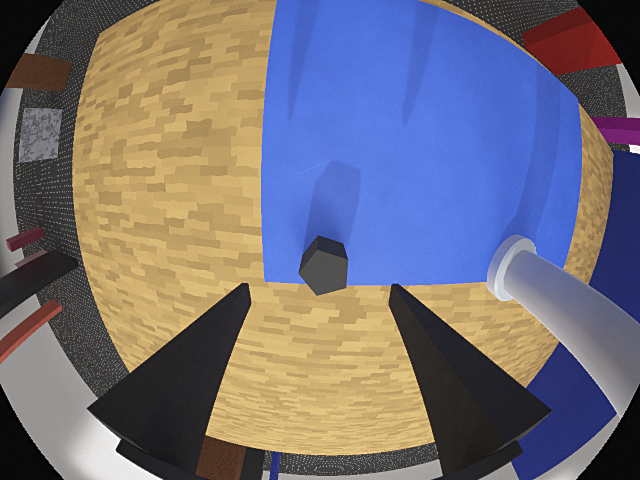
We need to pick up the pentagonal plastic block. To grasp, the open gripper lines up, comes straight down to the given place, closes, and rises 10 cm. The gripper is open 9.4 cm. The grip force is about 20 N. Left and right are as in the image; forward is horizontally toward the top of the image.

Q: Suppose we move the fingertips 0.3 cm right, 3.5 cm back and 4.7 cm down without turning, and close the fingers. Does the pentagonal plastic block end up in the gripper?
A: No.

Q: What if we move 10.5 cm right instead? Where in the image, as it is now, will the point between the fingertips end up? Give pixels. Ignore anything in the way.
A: (459, 287)

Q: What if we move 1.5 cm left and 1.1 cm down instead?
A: (297, 286)
